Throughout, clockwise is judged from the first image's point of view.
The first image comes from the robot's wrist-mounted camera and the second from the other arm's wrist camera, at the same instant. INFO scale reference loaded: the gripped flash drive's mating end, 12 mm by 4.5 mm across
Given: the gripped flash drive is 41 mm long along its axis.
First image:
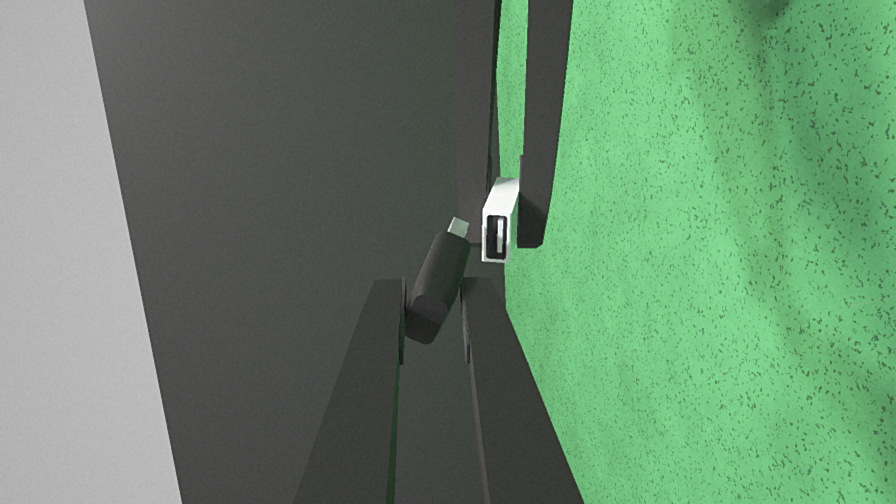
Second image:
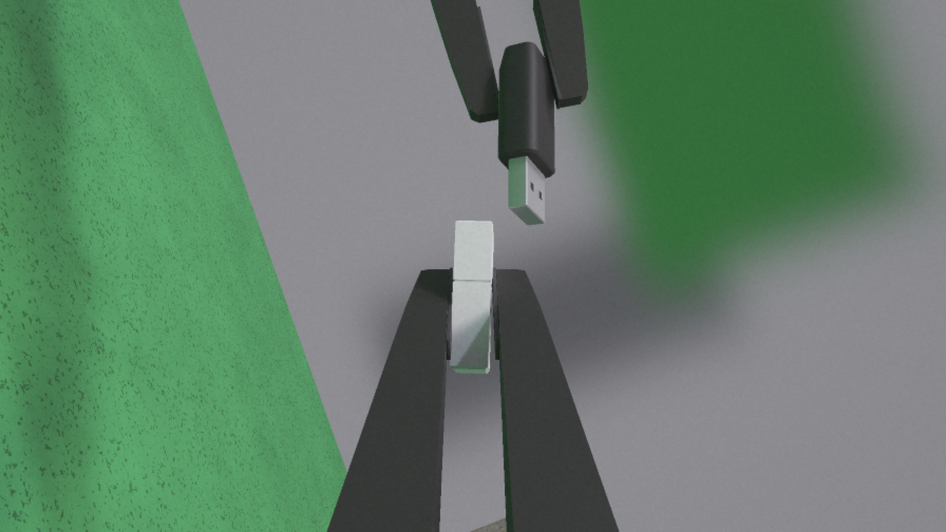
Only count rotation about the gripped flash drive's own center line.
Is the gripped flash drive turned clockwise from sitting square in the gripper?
Yes

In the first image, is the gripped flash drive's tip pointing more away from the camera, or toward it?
Away
